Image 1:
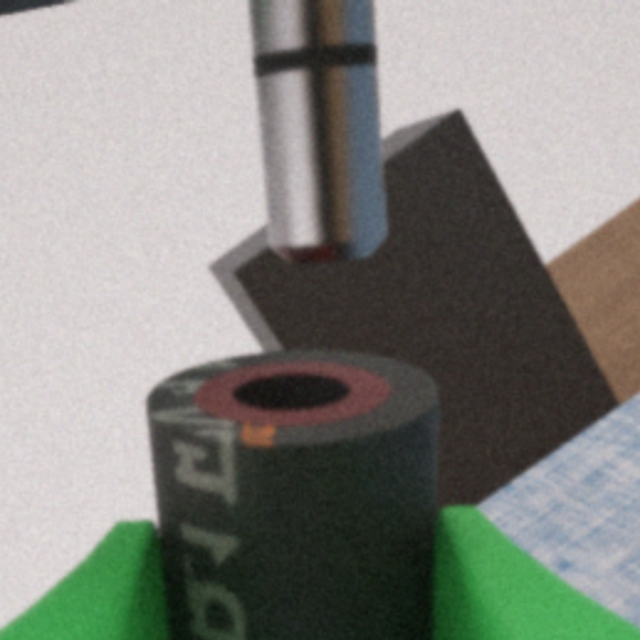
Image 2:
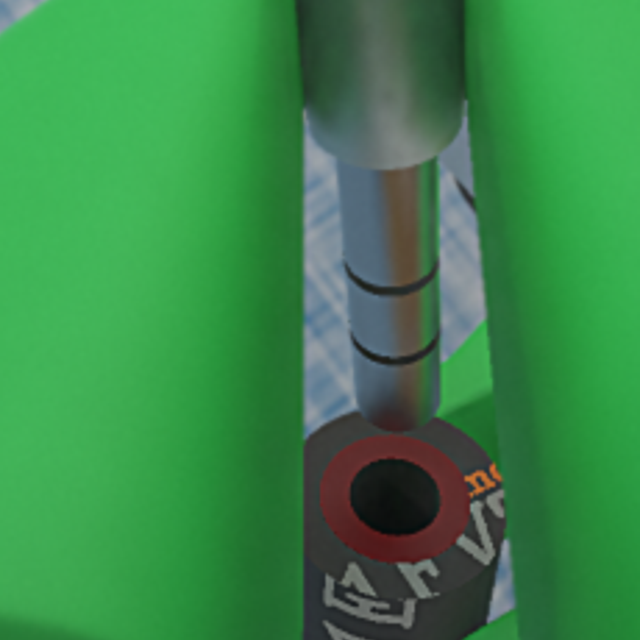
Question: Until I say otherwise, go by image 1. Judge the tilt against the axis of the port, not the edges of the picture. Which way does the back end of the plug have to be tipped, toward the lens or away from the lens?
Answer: Toward the lens
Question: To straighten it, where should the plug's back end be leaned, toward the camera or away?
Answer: It should be leaned toward the camera.
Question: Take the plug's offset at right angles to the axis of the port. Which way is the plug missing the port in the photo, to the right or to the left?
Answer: It's missing it to the right.
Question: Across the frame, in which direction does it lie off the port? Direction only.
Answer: right
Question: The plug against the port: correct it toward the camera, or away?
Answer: away
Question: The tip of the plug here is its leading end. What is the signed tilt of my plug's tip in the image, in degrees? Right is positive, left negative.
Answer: 3°
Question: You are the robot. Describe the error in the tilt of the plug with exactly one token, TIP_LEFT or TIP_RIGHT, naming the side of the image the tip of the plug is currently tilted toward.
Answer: TIP_RIGHT
